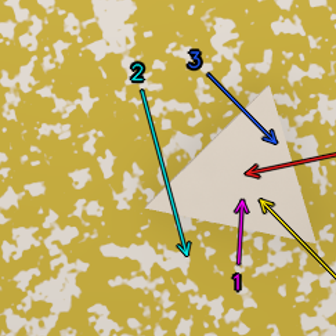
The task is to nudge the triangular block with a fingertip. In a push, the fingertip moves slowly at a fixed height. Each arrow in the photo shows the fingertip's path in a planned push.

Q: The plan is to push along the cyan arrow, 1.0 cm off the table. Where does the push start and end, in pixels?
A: From (142, 90) to (186, 254)

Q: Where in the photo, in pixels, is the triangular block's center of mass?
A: (242, 177)

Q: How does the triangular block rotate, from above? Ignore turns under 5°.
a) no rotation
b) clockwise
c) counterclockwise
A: c
